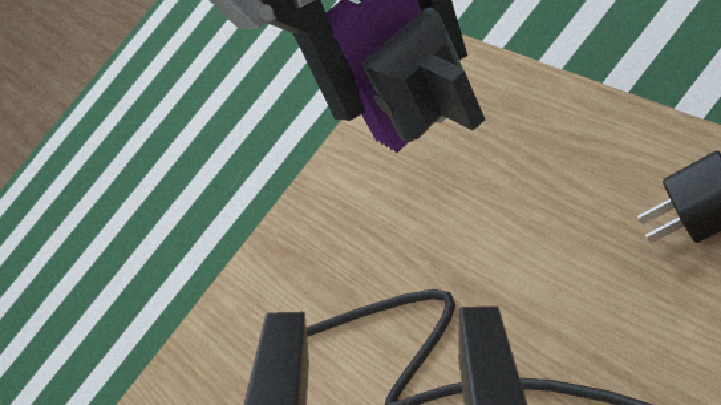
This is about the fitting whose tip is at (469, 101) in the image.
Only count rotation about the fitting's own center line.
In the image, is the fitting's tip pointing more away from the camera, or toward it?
toward
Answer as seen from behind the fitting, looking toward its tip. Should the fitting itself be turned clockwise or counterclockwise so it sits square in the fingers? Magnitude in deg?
14 deg counterclockwise
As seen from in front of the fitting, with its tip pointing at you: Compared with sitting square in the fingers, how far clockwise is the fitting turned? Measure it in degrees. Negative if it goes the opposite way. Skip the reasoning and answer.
-14
